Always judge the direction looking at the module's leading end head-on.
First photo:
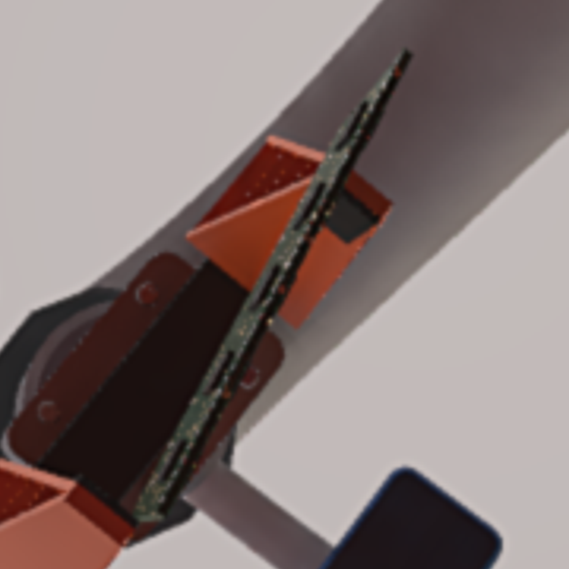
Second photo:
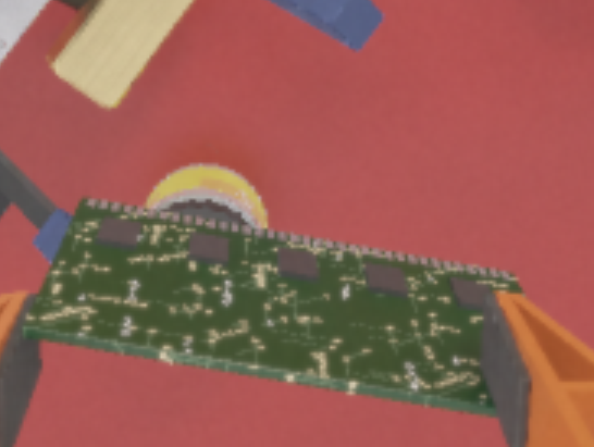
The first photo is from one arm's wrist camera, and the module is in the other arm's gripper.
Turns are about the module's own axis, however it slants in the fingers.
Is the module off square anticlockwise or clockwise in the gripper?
anticlockwise

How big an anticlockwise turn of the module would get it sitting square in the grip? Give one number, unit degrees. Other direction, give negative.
-11
